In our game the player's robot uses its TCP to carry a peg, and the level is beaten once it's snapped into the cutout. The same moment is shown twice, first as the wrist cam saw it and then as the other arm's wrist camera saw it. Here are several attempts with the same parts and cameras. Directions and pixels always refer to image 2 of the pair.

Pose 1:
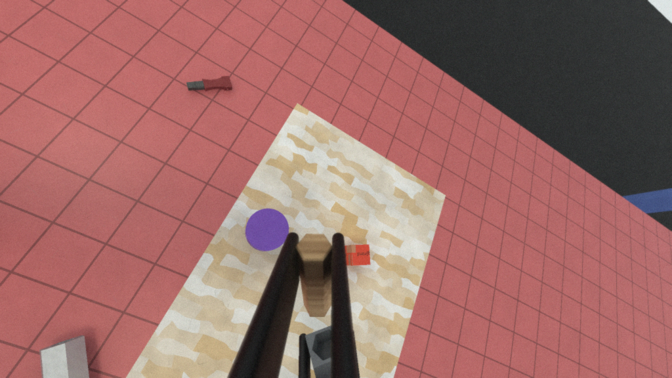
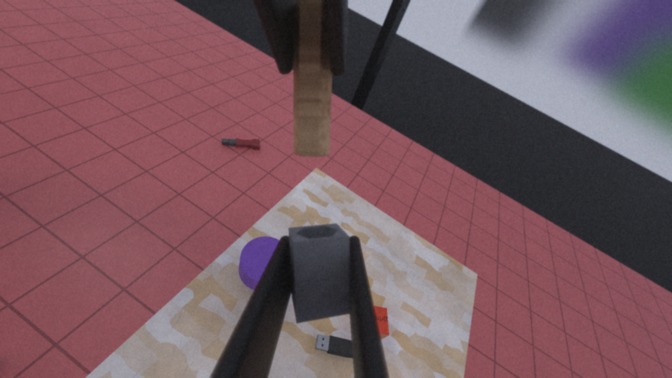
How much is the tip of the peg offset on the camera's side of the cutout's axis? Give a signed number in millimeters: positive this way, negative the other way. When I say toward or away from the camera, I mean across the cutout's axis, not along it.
-7
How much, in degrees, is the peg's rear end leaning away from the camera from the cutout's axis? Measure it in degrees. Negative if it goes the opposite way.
-6
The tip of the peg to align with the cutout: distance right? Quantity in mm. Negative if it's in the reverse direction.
1
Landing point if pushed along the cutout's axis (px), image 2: [313, 226]
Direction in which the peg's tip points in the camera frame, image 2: [-0.04, 0.97, 0.24]

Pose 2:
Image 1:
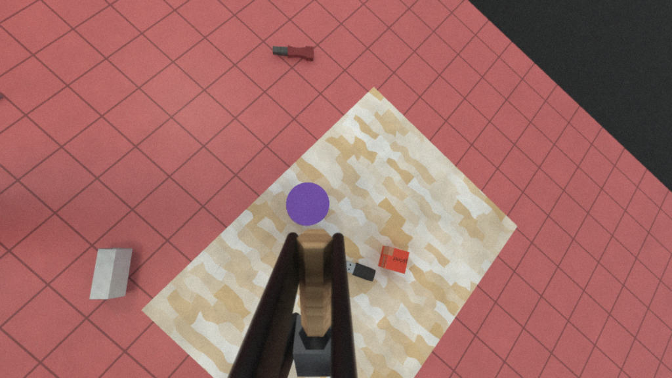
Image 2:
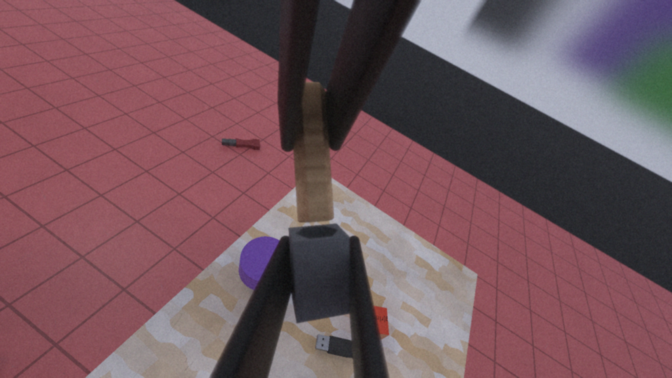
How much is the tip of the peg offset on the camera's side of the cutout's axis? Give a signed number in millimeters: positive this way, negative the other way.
-2
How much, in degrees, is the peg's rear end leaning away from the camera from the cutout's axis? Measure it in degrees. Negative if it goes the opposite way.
11
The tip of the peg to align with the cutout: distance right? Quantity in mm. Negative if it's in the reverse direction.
0
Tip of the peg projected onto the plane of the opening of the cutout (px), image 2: [316, 229]
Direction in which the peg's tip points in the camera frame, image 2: [0.07, 1.00, -0.05]

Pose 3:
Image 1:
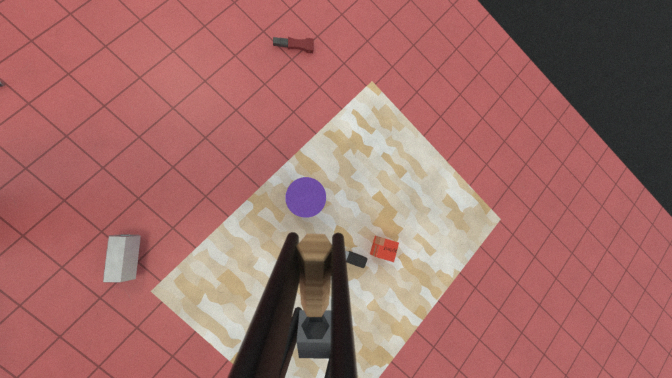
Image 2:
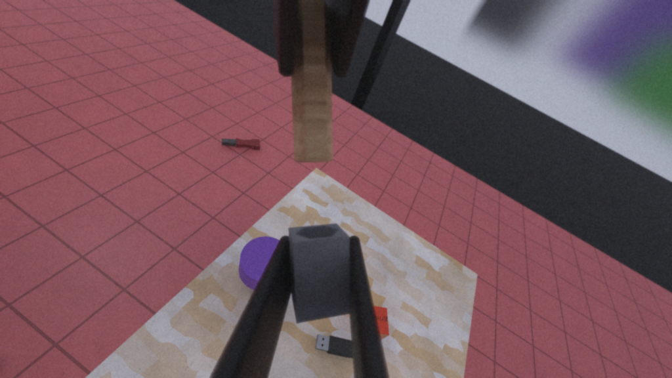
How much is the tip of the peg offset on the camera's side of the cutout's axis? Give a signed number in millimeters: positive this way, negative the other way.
0
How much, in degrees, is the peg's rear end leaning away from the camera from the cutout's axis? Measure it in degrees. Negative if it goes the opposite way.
0
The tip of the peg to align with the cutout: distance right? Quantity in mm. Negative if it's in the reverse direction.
0
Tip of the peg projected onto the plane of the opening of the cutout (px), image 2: [316, 231]
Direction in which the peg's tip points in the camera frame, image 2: [0.02, 0.99, 0.15]

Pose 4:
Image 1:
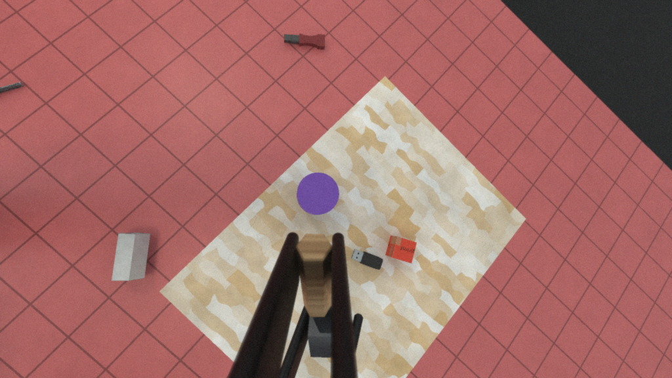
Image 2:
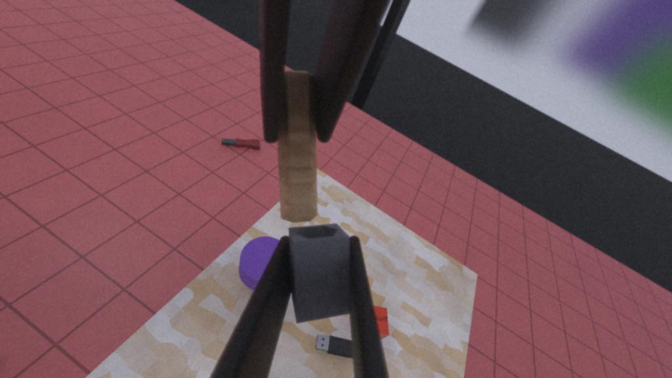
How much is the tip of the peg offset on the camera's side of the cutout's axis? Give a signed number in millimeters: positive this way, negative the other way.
-3
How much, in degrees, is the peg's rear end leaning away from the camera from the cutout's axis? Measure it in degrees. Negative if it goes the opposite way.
-2
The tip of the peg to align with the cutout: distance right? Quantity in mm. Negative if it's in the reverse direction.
6
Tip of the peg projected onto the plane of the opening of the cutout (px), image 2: [299, 229]
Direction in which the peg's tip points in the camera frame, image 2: [0.01, 0.98, 0.18]

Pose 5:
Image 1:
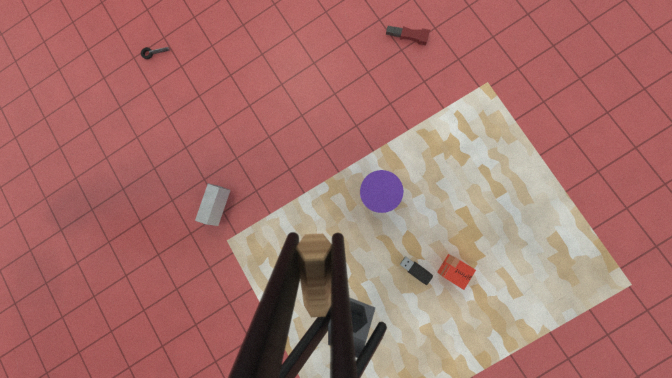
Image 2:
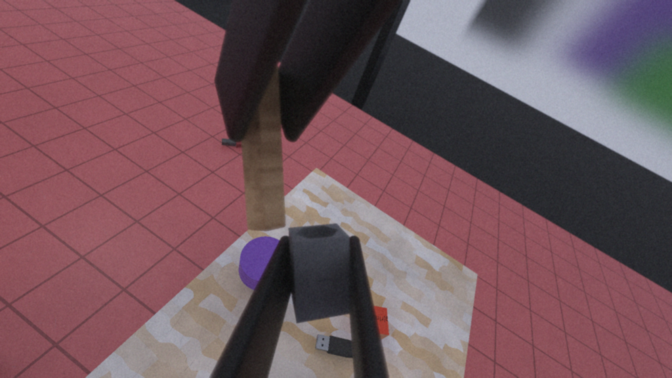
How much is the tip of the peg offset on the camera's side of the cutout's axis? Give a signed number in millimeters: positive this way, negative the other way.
4
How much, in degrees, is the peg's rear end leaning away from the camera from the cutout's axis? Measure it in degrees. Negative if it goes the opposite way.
0
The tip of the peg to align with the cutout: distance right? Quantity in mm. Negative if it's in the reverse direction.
15
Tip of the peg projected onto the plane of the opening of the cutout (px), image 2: [268, 239]
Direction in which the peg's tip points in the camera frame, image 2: [0.02, 0.99, 0.15]
